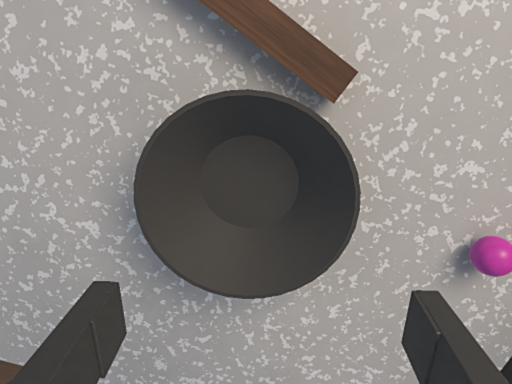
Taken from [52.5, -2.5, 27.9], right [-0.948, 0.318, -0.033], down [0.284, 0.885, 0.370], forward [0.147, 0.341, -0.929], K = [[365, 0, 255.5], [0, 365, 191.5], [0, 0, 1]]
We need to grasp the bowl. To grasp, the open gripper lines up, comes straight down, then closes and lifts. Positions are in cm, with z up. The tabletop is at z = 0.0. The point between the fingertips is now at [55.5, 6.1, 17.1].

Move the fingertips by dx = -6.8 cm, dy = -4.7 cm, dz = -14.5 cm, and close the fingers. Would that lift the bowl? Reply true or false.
false

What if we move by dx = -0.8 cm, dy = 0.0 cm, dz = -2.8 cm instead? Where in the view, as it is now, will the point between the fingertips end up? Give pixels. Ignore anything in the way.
[281, 265]

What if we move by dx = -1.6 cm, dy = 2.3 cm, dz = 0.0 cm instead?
[322, 348]
